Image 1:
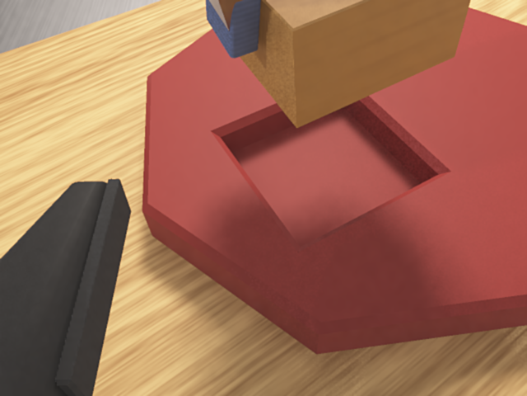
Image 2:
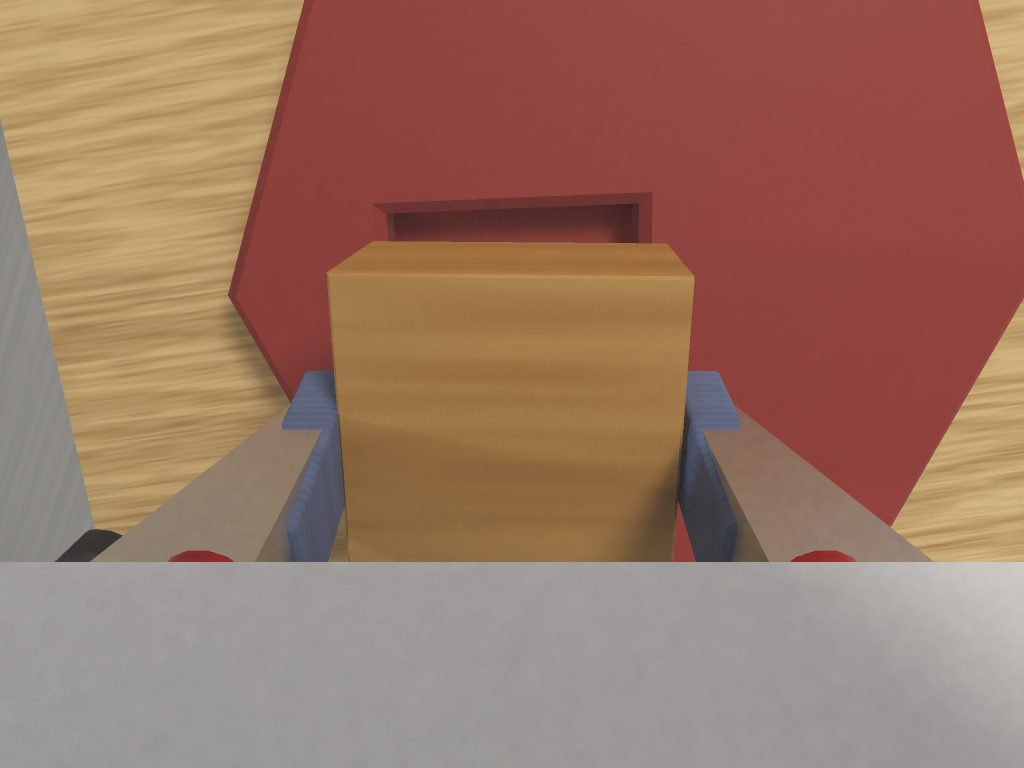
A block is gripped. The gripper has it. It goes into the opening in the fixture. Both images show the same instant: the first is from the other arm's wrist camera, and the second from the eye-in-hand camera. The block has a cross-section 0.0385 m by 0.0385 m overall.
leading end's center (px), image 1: (328, 43)
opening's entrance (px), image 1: (324, 150)
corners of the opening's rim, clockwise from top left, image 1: (219, 132), (343, 79), (440, 169), (300, 242)
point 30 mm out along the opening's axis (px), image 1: (332, 61)
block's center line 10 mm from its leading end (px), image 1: (329, 3)
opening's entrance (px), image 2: (517, 334)
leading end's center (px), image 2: (518, 381)
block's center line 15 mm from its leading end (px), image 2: (512, 420)
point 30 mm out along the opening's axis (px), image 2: (518, 386)
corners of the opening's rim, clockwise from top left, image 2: (384, 214), (640, 204), (638, 442), (405, 451)
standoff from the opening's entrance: 33.6 mm
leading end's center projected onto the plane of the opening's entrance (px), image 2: (516, 322)
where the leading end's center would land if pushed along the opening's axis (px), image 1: (320, 145)
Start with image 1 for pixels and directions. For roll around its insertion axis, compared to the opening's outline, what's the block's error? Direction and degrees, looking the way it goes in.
Clockwise 2°
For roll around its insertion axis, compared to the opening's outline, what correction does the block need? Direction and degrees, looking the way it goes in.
Counterclockwise 2°
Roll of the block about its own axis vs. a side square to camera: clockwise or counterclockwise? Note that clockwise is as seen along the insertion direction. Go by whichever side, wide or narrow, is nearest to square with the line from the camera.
counterclockwise
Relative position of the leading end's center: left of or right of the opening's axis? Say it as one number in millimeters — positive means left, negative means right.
1.2
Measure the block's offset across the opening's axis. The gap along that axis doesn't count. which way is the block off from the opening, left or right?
left
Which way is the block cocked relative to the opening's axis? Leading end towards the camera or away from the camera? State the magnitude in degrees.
2 degrees away
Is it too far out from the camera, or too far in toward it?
Too far out from the camera, 1.7 mm.
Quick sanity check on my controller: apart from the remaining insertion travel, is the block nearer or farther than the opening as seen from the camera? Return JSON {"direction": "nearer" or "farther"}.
{"direction": "farther"}
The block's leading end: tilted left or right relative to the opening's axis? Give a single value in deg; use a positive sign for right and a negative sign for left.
2
